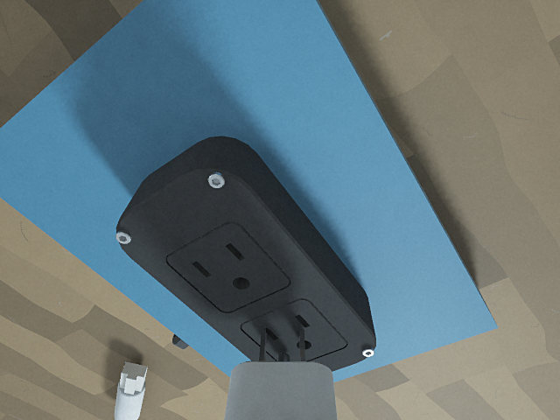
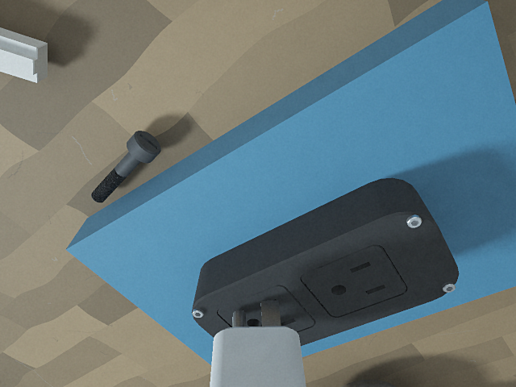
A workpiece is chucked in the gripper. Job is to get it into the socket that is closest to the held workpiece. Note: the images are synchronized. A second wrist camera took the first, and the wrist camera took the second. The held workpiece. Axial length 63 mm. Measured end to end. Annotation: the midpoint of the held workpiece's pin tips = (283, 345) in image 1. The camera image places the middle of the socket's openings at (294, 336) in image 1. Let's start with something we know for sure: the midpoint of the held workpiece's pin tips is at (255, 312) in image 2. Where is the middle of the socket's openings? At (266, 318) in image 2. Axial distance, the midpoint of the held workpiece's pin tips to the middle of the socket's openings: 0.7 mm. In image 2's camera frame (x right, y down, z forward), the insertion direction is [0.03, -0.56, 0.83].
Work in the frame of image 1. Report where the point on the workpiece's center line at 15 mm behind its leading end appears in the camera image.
(282, 384)

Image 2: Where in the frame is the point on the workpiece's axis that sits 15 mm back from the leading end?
(256, 350)

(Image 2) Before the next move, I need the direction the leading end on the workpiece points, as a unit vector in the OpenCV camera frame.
[-0.03, -0.57, 0.82]

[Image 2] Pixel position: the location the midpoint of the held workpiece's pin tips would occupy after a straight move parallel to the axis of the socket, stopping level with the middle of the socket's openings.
(255, 311)

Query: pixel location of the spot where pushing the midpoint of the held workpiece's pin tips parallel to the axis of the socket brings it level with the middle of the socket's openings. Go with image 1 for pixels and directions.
(283, 343)

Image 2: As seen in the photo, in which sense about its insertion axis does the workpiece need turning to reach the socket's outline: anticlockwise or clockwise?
anticlockwise

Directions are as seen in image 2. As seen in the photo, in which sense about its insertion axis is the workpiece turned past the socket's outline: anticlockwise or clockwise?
clockwise

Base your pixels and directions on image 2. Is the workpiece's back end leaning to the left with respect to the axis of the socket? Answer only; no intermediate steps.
no

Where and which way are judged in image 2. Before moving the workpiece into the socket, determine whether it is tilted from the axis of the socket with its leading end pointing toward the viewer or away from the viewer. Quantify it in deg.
0°

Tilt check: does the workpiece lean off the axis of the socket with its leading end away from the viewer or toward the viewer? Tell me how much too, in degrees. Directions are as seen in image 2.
0°

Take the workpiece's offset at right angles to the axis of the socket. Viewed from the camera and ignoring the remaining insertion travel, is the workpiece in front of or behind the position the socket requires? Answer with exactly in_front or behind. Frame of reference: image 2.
in_front

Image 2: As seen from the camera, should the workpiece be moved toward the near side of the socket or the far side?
far

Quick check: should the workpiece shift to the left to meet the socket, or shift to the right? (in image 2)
It should shift to the right.
